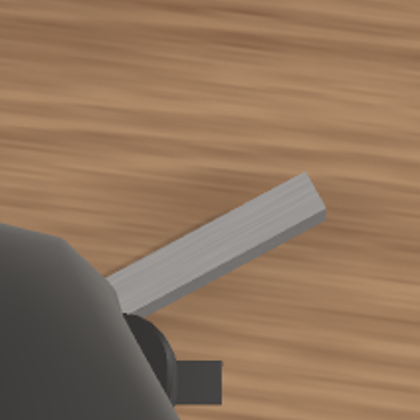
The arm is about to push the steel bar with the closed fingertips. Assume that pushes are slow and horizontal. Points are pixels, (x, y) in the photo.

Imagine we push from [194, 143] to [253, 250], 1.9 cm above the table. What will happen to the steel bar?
It slides, and turns clockwise by about 30° (seen from above).
